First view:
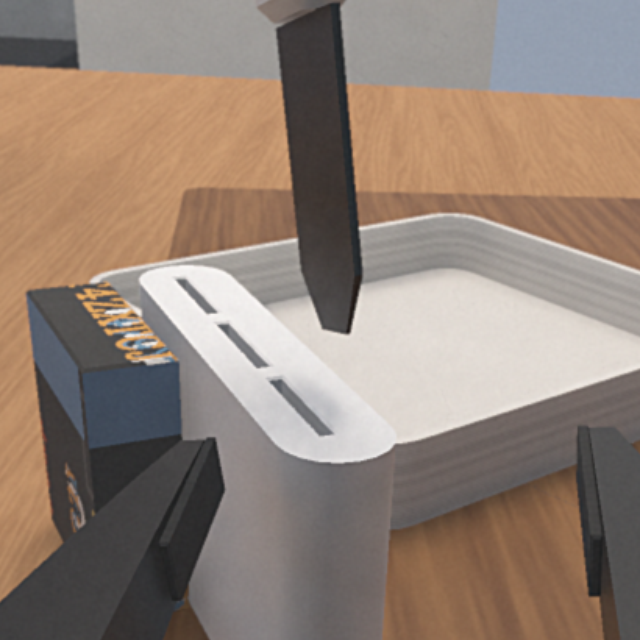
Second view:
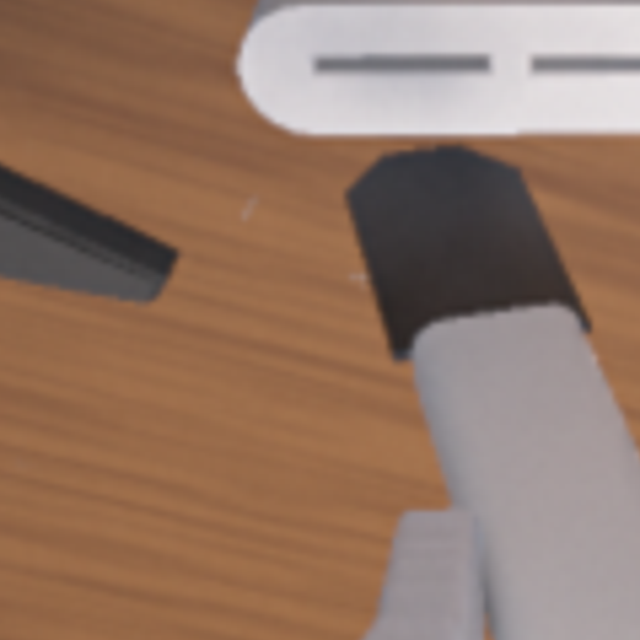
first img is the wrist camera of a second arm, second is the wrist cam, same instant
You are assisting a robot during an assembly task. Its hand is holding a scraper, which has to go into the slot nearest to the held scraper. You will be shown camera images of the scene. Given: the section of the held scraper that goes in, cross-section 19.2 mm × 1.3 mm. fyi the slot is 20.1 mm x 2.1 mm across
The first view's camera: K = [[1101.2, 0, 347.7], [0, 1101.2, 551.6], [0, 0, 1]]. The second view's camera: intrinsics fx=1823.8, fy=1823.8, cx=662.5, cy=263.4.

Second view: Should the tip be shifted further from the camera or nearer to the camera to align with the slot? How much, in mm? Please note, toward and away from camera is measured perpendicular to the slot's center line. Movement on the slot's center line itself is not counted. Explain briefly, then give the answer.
The second view: tip at (420, 151), slot at (402, 66)
The first view: tip at (335, 331), slot at (300, 404)
Let g be the gap along the axis, d the offset away from the second view's camera, and s the offset to the right in the second view
s ≈ 3.6 mm
In the second view it looks 9.0 mm out along the axis: 0.47 g + 0.88 d - 0.02 s = 9.0
In the first view it looks 10.0 mm out along the axis: 0.91 g + 0.07 d + 0.4 s = 10.0
Solving: g = 9.0 mm, d = 5.5 mm
Answer: Nearer, 5.5 mm

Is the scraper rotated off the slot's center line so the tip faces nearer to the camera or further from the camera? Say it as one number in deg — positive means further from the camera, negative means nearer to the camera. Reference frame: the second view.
5

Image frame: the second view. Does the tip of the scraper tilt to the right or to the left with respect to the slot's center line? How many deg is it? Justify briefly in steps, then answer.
Tip at (420, 151)
50 mm back along its center line: (516, 404)
If it were straight, that would be at (376, 431)
The difference has a component of 133.3 px to the right
At about 11.13 px/mm, that's 133.3 / 11.13 = 12.0 mm
Its tail end leans asin(12.0 / 50) = 14° that way, so its tip points to the left
Answer: Left, 14°

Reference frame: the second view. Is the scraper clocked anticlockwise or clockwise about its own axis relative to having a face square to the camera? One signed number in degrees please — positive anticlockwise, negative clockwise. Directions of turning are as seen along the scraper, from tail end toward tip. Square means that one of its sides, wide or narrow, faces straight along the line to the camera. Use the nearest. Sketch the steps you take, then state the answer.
Across its tip, its midline runs from (382, 156) to (458, 146)
Square to the camera, that would run from (384, 164) to (456, 137)
So it's rolled about 15° clockwise
Answer: -15

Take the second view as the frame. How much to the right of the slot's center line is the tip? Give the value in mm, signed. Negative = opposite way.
3.6

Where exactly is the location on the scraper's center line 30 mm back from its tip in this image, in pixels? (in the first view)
(313, 98)

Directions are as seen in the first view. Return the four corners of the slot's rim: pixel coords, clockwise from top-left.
(268, 378), (281, 376), (335, 432), (321, 435)

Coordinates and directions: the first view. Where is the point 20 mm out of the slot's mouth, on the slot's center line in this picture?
(303, 261)

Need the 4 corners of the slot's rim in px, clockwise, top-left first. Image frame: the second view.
(313, 58), (489, 57), (490, 74), (315, 74)

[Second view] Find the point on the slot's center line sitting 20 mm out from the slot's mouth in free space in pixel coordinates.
(385, 154)

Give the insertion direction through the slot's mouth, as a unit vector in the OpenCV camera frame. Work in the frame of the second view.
[-0.03, -0.56, 0.83]

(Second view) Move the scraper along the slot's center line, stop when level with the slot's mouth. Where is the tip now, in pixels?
(426, 112)

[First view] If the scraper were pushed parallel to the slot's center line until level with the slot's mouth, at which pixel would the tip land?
(333, 392)
